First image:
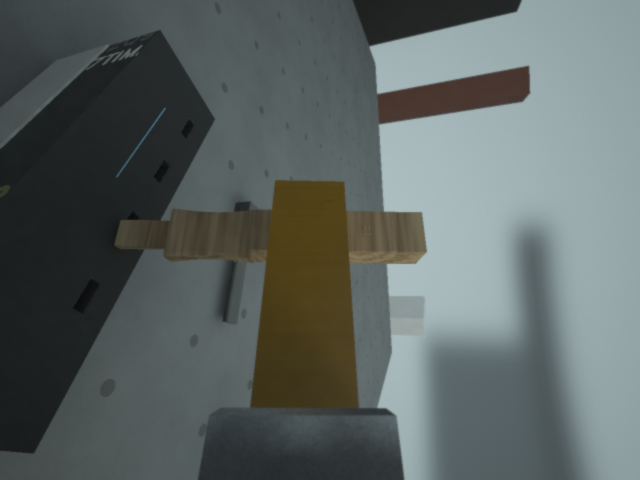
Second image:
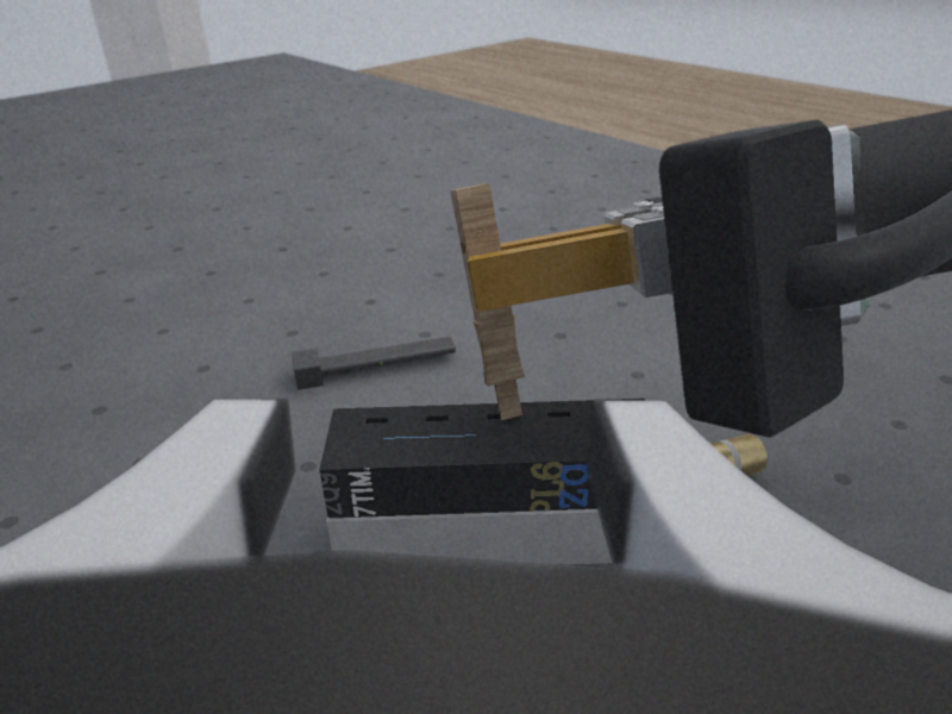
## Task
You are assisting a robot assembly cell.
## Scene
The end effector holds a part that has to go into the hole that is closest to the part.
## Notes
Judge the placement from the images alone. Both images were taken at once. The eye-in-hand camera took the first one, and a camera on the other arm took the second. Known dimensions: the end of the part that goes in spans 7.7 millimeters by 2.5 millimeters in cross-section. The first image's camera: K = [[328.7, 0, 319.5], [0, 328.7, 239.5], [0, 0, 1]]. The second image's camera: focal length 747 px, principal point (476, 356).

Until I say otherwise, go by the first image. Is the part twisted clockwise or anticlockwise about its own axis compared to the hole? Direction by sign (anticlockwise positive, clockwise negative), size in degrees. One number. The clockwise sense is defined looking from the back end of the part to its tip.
14
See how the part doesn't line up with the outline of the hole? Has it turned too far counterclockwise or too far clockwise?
counterclockwise
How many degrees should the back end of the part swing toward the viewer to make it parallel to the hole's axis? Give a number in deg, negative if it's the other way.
20
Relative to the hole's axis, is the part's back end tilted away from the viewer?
Yes
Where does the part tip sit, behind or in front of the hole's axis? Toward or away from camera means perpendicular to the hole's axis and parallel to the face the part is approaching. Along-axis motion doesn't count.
In front
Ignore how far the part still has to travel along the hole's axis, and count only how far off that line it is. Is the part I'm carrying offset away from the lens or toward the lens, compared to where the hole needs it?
It's offset toward the lens.
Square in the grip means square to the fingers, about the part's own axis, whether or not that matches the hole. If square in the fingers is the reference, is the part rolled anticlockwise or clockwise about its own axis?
Anticlockwise
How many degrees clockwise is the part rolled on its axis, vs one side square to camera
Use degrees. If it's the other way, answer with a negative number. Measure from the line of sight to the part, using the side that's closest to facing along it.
22
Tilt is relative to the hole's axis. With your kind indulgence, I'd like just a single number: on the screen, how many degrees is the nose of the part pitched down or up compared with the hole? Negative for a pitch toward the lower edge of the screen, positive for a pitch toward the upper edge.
+5°
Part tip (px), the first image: (119, 234)
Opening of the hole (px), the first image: (130, 225)
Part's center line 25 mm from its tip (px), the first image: (211, 235)
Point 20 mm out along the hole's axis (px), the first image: (187, 220)
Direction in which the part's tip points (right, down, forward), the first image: [-1.00, -0.02, -0.03]
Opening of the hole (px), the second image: (498, 416)
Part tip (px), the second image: (511, 416)
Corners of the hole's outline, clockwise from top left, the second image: (487, 414), (509, 413), (509, 418), (487, 418)
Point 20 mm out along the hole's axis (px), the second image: (498, 370)
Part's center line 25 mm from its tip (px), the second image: (499, 350)
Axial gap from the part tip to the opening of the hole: 1 mm
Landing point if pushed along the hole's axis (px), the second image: (511, 418)
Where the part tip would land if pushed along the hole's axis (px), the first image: (117, 234)
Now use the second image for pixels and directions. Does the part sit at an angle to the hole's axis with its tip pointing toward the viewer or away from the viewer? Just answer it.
Toward
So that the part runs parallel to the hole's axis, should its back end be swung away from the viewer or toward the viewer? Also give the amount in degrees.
18° toward
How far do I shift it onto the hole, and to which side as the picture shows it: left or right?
5 mm to the left
